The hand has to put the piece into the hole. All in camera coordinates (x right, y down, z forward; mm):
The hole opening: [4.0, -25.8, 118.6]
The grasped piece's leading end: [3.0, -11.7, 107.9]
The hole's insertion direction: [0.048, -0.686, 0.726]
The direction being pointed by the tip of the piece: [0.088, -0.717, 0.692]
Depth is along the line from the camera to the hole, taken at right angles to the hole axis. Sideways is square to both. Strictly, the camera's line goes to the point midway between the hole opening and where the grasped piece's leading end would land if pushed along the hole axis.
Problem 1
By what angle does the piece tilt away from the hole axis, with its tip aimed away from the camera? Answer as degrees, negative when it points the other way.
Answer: -3

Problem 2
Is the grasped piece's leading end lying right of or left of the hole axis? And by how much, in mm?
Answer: Left, 0.1 mm

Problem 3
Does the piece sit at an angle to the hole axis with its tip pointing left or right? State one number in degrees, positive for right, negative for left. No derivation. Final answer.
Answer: 2

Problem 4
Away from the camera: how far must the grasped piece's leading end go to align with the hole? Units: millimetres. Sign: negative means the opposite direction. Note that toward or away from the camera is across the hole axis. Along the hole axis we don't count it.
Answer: -2.9
